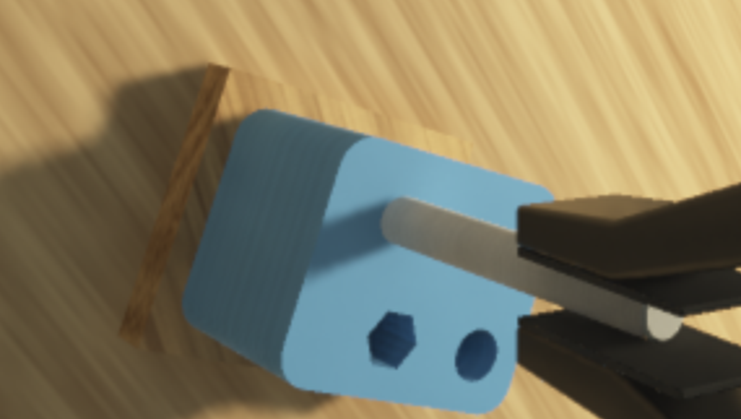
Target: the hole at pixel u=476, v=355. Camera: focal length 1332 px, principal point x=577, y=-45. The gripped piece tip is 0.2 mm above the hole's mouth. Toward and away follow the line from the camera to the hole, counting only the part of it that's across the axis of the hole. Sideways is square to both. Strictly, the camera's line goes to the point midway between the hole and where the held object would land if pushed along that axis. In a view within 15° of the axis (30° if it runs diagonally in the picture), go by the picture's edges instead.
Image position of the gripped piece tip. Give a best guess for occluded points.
x=399, y=219
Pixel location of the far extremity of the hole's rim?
x=495, y=362
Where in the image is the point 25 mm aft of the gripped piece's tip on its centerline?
x=487, y=250
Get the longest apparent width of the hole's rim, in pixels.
55
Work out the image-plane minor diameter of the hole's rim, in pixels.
40
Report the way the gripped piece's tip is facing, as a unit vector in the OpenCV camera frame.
[-0.65, -0.04, 0.76]
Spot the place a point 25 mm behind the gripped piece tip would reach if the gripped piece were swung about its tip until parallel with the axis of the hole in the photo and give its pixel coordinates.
x=487, y=250
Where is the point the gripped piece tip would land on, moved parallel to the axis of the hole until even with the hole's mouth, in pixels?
x=399, y=219
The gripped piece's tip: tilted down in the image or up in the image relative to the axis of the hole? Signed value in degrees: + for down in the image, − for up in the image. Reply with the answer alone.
0
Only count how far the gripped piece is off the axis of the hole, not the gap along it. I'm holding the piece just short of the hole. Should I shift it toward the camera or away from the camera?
I should shift it away from the camera.
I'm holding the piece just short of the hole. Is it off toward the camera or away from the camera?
It's off toward the camera.
